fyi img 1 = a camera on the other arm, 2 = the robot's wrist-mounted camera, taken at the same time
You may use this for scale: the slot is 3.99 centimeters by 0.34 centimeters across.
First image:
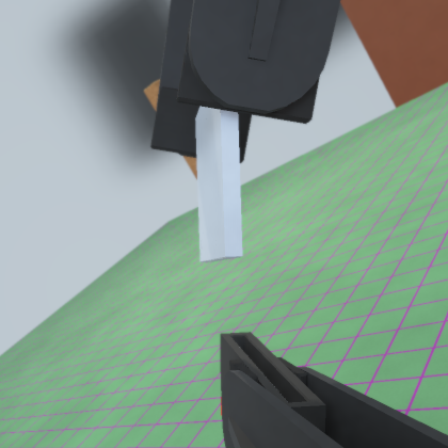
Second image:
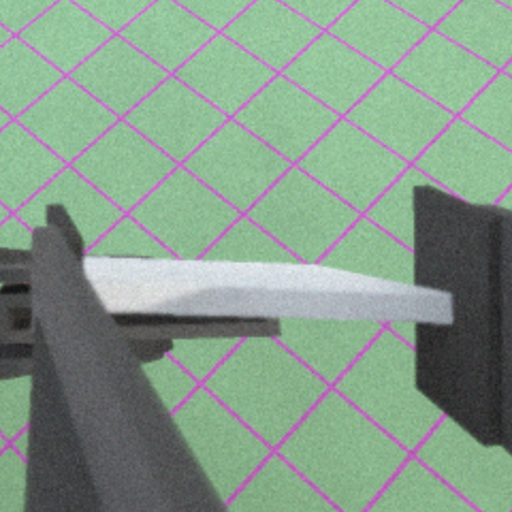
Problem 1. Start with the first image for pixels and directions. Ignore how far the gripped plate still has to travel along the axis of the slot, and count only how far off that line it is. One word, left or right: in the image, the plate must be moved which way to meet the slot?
right
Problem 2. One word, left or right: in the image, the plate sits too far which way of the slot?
left
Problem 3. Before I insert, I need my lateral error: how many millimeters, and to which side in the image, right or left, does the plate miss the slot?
9.5 mm, left
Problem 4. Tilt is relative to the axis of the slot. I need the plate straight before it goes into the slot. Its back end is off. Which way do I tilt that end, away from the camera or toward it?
Toward the camera.
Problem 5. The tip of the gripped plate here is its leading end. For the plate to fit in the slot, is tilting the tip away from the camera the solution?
Yes
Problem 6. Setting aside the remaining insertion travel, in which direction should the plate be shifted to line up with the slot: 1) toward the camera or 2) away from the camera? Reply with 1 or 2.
1
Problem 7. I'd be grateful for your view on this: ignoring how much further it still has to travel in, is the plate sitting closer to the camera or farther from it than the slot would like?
farther
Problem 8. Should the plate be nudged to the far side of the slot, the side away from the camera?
No
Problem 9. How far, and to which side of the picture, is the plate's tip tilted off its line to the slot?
2° to the right
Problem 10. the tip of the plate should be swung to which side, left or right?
left
